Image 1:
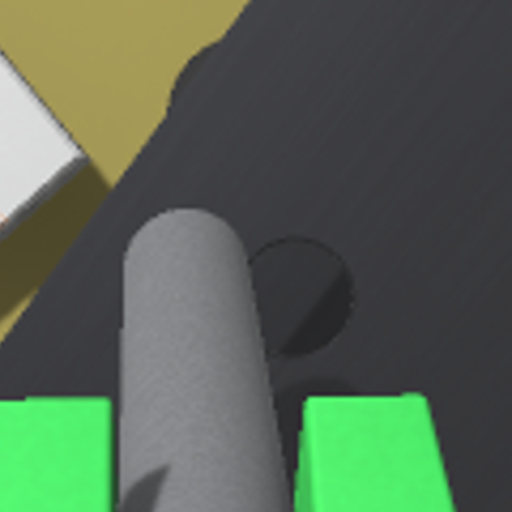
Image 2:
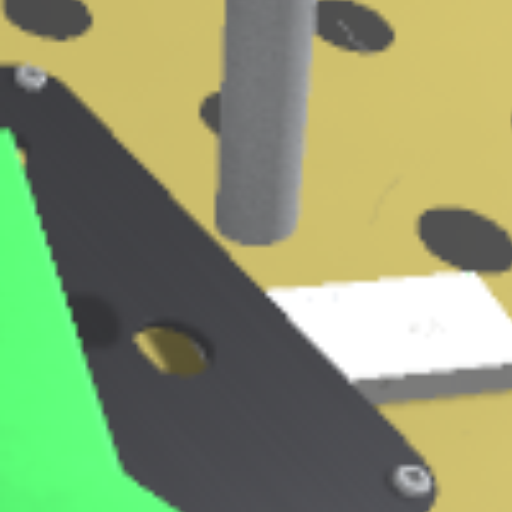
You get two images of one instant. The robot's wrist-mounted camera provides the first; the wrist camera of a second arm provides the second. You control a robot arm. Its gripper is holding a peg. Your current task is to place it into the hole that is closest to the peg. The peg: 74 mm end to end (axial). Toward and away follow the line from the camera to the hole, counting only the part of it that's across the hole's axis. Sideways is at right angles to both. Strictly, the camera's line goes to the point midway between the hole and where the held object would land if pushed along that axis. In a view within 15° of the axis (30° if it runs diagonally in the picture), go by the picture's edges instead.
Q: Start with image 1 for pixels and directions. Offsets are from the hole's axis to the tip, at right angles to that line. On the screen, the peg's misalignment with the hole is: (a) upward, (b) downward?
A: (a) upward
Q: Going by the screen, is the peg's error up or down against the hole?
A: The error is up on the screen.
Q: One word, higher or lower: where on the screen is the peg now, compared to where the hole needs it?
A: higher
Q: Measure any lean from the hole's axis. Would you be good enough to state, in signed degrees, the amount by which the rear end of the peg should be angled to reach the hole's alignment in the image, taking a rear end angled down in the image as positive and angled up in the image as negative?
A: -17°
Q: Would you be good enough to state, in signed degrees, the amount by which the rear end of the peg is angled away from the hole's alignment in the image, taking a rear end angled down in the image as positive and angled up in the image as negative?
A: +17°
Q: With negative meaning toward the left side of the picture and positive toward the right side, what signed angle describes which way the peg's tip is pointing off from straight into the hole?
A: -5°
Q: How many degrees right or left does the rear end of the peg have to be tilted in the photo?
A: 5° left.
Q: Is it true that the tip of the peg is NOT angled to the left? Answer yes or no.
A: no
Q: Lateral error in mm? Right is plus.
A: -10 mm
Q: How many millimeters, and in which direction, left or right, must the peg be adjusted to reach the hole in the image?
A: 10 mm, right
